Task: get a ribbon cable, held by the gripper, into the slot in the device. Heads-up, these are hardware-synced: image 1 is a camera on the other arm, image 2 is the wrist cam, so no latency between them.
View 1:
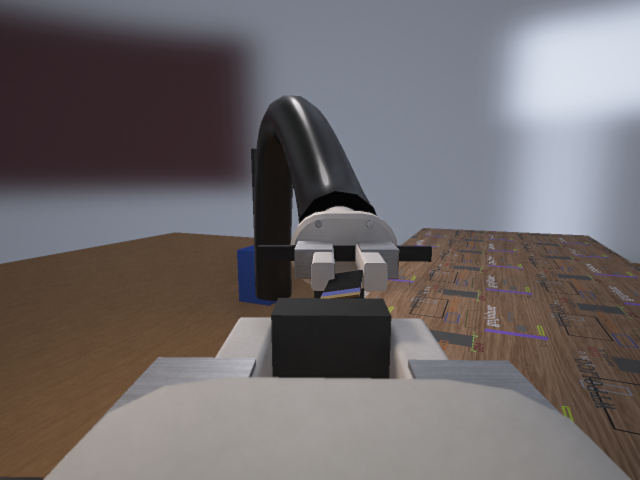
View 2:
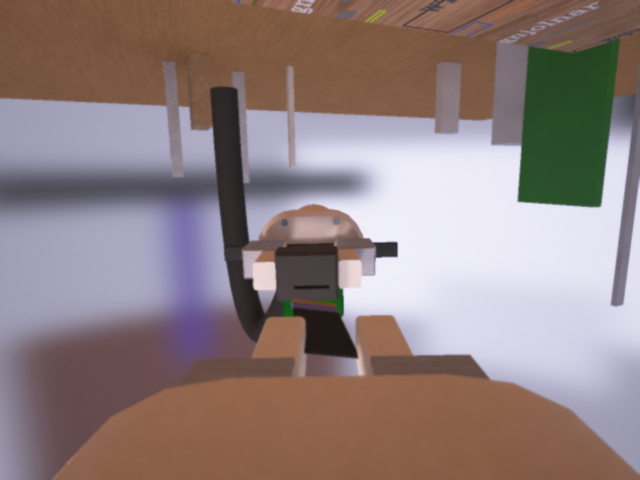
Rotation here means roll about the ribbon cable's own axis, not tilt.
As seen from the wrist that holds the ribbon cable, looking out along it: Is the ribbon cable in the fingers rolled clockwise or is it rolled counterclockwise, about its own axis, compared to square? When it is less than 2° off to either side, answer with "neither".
Clockwise

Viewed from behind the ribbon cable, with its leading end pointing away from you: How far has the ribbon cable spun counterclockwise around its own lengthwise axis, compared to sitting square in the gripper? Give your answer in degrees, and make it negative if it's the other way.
-11

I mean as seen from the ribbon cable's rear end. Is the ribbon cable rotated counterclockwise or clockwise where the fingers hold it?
Clockwise
